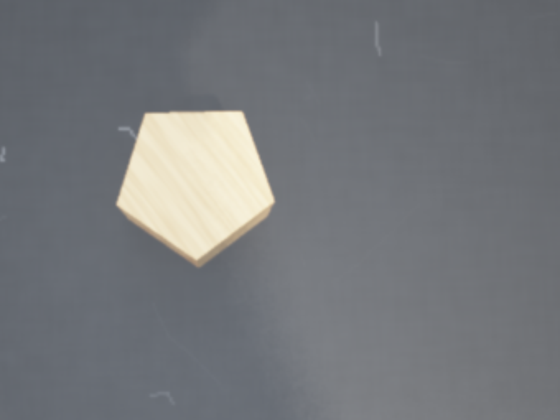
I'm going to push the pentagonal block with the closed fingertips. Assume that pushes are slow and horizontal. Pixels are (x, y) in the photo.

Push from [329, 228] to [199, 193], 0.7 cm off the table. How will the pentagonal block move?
It slides along with almost no turn.
